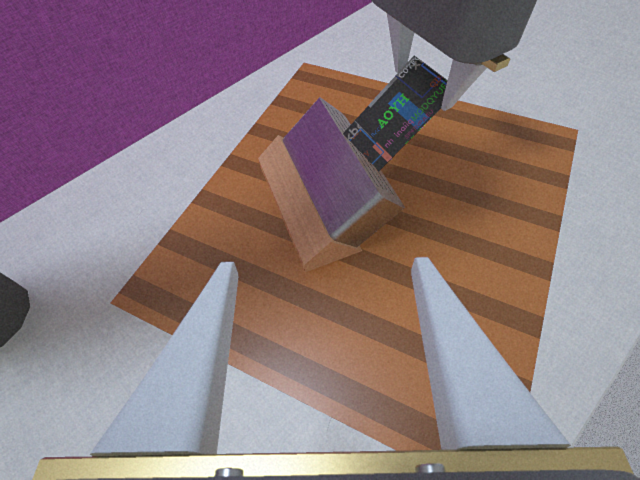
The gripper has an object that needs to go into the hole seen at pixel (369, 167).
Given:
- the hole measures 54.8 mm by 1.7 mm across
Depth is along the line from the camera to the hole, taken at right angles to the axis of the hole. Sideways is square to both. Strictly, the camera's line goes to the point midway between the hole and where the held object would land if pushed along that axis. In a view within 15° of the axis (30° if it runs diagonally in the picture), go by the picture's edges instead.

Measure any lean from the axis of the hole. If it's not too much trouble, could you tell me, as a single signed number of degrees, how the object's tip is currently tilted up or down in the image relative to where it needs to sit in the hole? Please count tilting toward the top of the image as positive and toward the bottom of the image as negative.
-3°
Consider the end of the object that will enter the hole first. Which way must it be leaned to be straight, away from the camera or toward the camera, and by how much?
Away from the camera, 10°
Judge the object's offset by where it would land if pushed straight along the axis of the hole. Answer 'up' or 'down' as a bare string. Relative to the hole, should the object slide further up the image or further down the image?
down
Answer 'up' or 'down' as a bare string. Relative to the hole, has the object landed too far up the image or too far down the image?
up
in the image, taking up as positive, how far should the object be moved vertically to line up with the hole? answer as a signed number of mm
-15.0 mm
